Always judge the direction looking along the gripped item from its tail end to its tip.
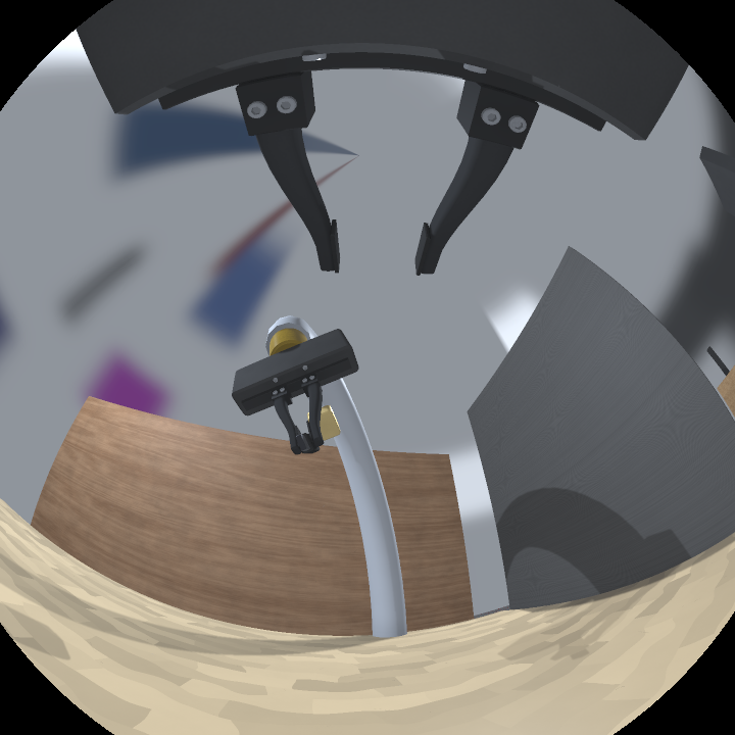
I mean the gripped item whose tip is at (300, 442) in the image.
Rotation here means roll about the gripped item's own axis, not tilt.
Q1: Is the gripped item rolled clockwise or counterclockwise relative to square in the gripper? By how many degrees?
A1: 2.9 degrees clockwise
